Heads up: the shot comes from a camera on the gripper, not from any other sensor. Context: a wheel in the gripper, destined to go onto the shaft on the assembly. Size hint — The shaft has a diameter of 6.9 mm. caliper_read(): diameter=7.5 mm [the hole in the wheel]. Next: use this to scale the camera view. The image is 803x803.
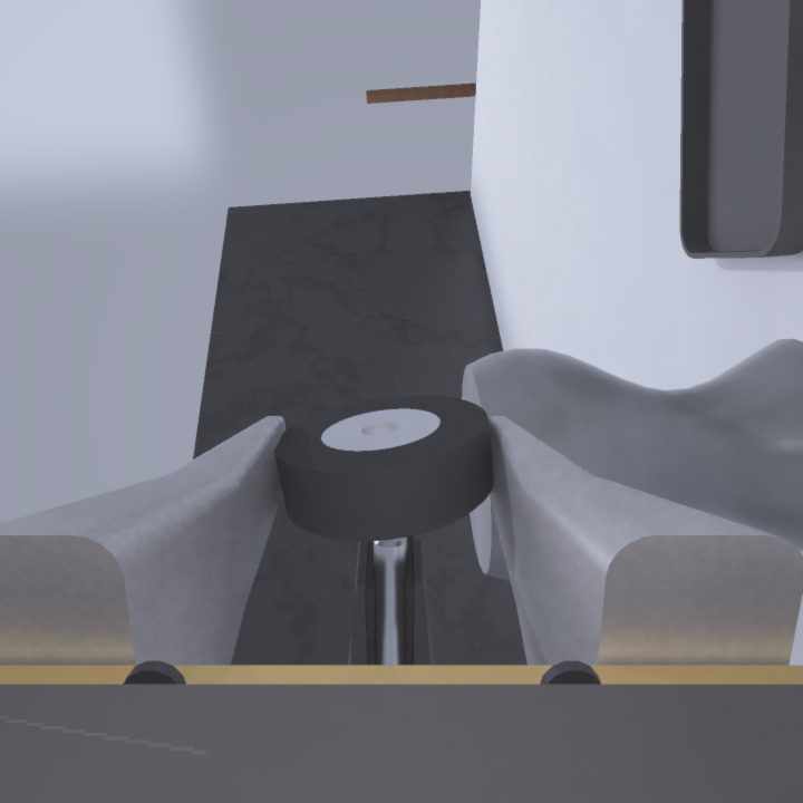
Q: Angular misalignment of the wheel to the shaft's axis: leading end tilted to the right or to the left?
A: Right
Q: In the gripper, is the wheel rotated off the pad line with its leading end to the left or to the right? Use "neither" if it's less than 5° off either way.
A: Right
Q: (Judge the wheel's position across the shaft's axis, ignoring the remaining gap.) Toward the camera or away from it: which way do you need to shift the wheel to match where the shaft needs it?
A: Away
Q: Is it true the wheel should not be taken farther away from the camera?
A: No
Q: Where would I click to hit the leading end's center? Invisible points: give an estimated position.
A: (390, 491)
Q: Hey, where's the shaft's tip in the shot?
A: (390, 536)
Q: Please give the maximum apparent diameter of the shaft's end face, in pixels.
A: 26 px
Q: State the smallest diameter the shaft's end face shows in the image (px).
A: 13 px
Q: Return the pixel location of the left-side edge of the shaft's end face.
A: (376, 536)
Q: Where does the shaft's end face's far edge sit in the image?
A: (390, 530)
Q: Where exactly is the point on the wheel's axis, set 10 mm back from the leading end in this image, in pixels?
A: (383, 445)
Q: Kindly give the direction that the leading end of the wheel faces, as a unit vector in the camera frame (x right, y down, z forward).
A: [0.13, 0.95, 0.29]
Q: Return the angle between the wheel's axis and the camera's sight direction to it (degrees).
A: 66°
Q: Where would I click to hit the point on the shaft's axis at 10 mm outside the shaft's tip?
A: (389, 492)
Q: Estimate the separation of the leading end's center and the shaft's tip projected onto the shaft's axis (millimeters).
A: 11.4 mm
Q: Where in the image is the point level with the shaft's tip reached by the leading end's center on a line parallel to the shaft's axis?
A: (390, 543)
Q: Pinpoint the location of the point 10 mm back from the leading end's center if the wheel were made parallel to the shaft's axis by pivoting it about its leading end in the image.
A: (390, 444)
